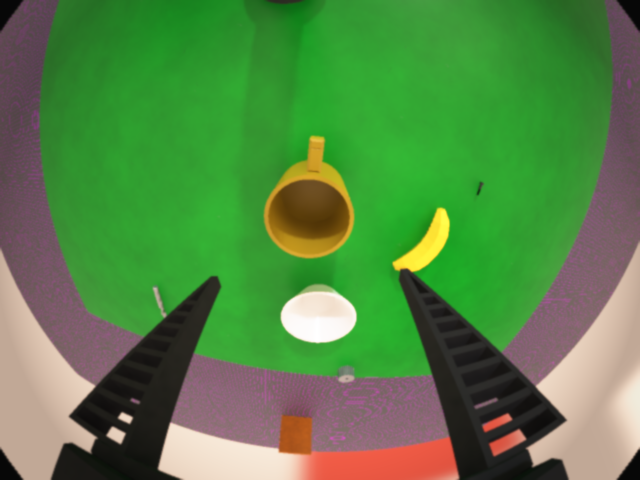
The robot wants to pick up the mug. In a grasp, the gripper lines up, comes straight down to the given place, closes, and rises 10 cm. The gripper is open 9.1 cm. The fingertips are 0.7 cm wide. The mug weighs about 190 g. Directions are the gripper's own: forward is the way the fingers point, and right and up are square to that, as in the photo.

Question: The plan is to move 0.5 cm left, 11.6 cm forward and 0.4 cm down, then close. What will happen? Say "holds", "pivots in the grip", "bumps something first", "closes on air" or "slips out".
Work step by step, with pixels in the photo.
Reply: Open fingertips: (260, 209) and (357, 203)
Their height above the table: 5.5 cm
Way in: clear.
The fingers overlap it by 2.3 cm from their tips.
Width at the pads: 7.5 cm
Once gripped, the pads press on it head-on.
Weight: about 190 g
Center of mass: (311, 196), 0.2 cm horizontally from the middle of where it's gripped
The pads can hold that.
Answer: holds

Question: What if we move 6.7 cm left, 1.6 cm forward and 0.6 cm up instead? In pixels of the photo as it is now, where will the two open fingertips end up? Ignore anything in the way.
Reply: (140, 258) and (266, 254)

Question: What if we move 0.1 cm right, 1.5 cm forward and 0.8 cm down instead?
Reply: (232, 275) and (391, 269)

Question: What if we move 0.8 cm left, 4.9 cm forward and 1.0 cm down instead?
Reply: (236, 250) and (366, 244)

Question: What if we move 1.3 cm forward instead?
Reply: (227, 267) and (393, 260)

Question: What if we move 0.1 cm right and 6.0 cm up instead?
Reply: (190, 165) and (414, 148)

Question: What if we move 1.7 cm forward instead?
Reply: (229, 263) and (390, 256)

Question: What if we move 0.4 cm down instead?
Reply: (221, 287) and (398, 281)

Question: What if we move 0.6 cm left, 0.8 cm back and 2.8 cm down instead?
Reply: (220, 328) and (384, 325)
